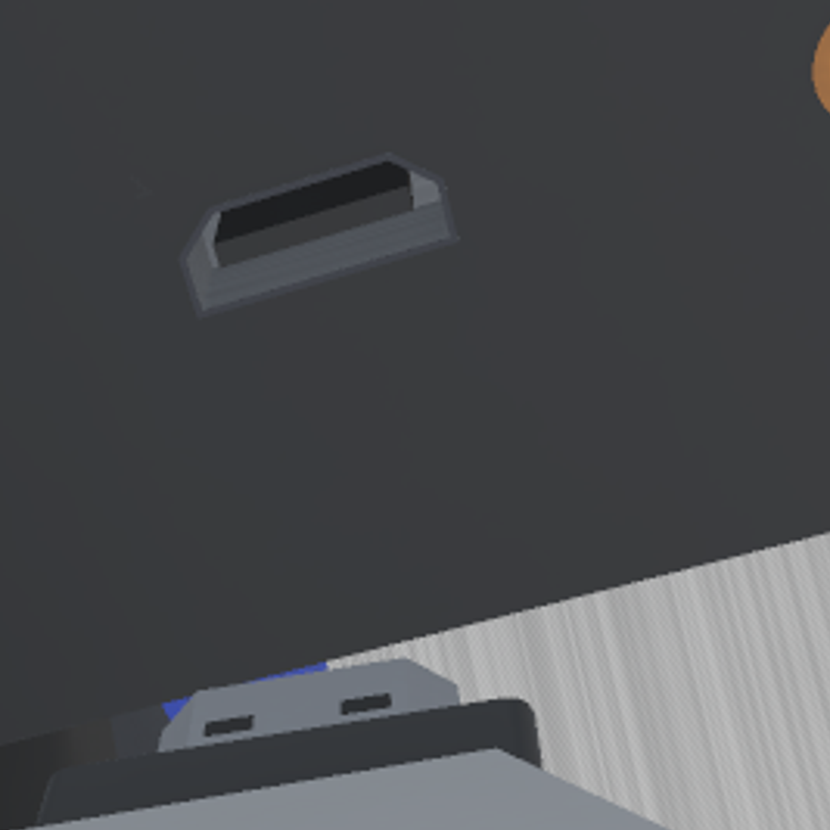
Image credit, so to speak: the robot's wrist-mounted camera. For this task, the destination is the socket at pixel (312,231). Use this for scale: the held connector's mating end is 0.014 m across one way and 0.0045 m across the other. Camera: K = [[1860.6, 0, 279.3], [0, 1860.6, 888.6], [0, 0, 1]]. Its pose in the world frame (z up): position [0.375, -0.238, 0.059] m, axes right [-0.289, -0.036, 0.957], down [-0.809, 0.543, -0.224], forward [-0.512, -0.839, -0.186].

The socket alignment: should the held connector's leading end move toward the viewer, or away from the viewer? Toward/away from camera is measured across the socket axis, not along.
Toward

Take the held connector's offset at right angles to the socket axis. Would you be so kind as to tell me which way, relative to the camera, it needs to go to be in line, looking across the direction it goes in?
Toward the camera

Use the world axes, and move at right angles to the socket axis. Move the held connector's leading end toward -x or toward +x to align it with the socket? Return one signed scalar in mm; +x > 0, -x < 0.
14.7

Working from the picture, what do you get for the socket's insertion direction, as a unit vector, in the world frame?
[0.00, -1.00, 0.00]

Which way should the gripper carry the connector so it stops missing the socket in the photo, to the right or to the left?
It should carry it to the left.

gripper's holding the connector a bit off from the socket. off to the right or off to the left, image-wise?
to the right

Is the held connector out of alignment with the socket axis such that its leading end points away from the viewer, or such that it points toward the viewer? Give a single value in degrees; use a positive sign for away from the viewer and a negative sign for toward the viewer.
-0.2

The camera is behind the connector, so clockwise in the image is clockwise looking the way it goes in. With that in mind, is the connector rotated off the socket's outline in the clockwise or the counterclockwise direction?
It's rotated off in the clockwise direction.

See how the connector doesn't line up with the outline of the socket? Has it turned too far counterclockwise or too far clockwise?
clockwise

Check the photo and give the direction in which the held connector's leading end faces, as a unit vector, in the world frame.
[0.00, -1.00, 0.01]
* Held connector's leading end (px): (309, 714)
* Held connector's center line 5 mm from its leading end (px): (306, 767)
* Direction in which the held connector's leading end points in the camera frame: [0.05, -0.54, 0.84]

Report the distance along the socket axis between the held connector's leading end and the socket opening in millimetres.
Hard to tell when looking along the axis: probably 22 to 33 mm. A look from the side would settle it.
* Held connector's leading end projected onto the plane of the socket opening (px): (320, 494)
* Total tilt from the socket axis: 0.7°
